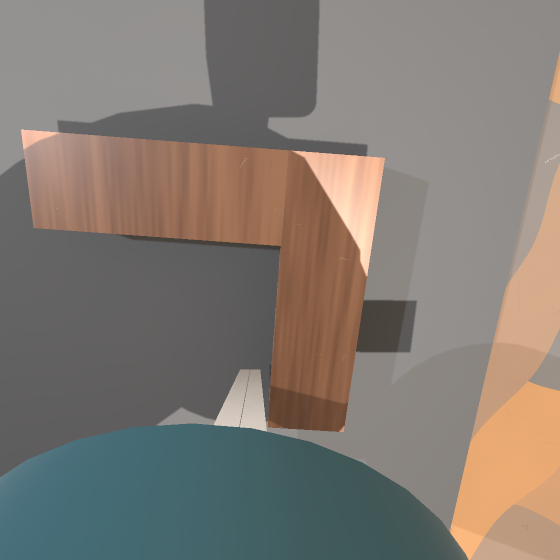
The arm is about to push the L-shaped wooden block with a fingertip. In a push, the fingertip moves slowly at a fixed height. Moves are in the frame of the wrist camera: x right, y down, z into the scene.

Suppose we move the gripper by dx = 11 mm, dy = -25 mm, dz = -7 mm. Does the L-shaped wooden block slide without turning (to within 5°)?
No.

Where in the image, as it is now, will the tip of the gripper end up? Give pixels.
(281, 308)

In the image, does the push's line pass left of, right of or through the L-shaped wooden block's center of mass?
Right of it
